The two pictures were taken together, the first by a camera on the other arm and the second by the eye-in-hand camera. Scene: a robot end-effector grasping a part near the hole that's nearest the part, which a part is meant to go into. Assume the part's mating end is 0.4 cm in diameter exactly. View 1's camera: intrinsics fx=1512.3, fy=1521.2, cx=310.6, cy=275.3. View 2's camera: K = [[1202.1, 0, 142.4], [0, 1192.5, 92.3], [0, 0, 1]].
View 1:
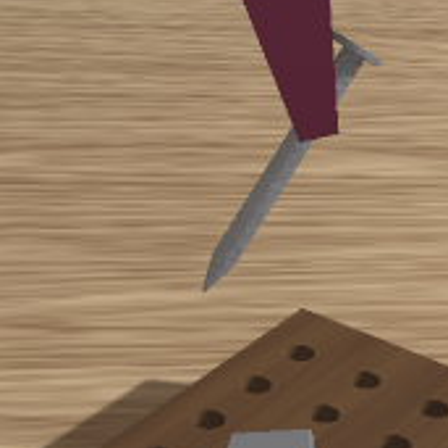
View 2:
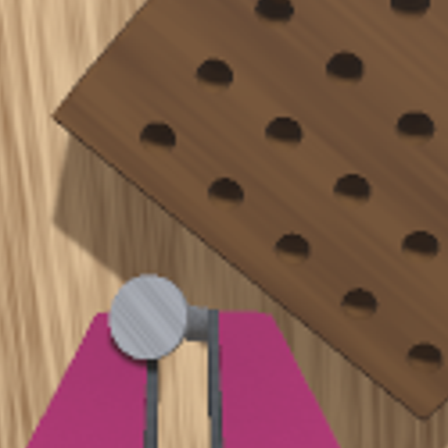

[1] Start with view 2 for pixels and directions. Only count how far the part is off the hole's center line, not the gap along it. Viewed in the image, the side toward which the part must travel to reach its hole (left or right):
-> Right
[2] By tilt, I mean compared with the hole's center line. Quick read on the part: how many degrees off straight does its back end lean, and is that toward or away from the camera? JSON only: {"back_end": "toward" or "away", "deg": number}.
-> {"back_end": "toward", "deg": 29}
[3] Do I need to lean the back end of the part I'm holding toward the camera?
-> No.
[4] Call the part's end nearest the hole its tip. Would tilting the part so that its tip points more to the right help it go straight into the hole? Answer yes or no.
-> no
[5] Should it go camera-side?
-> Yes.
